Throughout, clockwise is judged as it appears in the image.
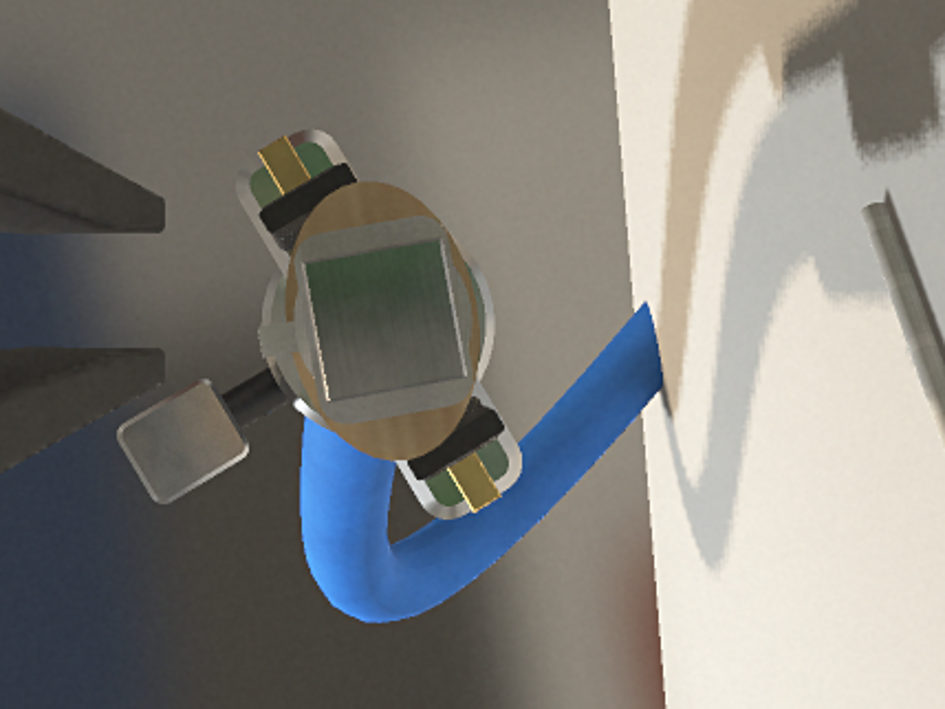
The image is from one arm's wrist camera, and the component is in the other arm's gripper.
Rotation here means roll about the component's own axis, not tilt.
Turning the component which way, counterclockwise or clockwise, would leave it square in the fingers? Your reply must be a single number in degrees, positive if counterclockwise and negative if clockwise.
21
